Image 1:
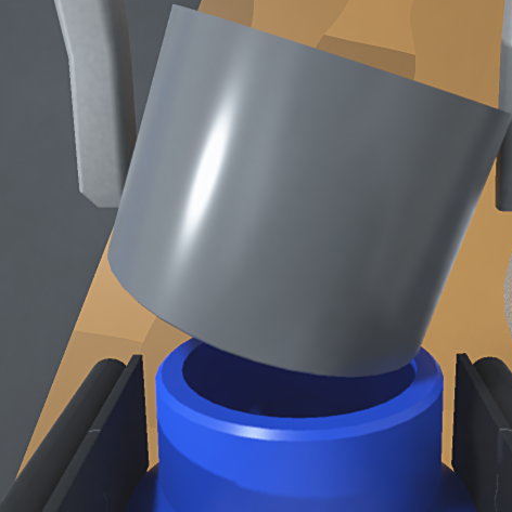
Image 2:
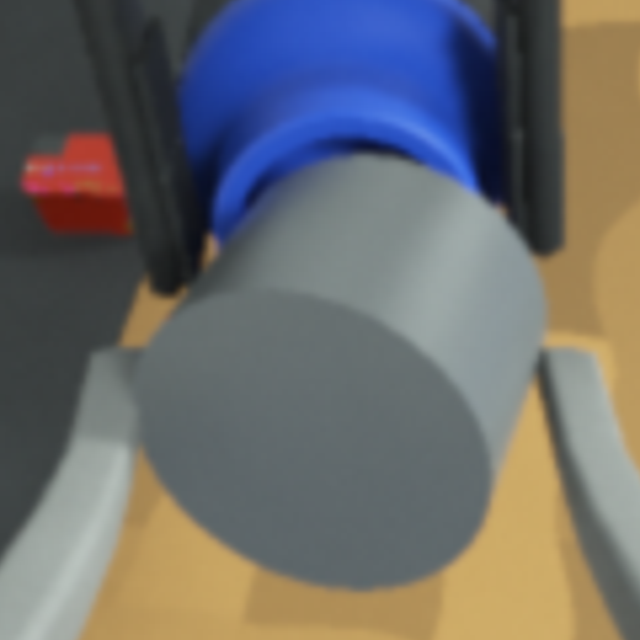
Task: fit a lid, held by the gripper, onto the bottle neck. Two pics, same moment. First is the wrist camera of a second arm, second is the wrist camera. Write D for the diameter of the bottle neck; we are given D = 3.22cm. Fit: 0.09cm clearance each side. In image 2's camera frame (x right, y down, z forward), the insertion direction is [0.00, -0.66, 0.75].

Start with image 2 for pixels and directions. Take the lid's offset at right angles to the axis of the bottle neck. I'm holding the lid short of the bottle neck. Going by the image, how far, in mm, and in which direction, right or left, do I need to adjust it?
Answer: 4.2 mm, left

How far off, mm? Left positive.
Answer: -4.2 mm

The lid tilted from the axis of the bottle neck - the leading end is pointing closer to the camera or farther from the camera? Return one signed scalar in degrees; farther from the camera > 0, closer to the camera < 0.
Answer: 3

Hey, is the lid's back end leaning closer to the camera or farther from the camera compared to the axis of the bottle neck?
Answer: closer

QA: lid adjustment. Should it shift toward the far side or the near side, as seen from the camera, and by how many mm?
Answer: Near side, 5.4 mm

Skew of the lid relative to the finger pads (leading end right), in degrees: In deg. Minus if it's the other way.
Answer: 19

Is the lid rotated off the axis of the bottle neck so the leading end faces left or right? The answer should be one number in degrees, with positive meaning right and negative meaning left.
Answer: 19

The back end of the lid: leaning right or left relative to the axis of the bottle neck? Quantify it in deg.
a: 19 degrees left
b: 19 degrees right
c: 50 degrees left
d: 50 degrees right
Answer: a
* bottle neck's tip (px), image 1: [298, 361]
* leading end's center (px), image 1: [267, 286]
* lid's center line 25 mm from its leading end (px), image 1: [332, 88]
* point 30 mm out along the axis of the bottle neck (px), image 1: [296, 95]
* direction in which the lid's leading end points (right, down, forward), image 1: [-0.30, 0.93, 0.21]
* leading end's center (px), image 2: [385, 304]
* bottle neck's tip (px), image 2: [346, 234]
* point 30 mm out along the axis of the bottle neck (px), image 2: [350, 397]
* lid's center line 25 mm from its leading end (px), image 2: [315, 432]
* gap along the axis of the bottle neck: 7.1 mm
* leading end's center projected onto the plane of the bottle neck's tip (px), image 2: [383, 270]
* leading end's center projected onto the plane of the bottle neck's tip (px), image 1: [267, 342]

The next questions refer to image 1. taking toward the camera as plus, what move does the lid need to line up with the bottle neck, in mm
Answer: +5.8 mm

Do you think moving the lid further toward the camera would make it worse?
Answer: No
